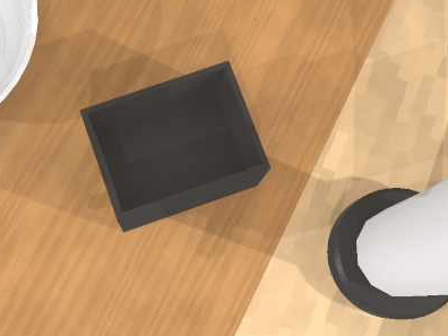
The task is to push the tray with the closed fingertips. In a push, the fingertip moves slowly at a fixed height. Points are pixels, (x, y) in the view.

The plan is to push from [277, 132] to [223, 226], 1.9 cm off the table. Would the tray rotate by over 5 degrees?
Yes.

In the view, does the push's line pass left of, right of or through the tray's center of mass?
Right of it

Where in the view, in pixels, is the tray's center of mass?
[173, 152]
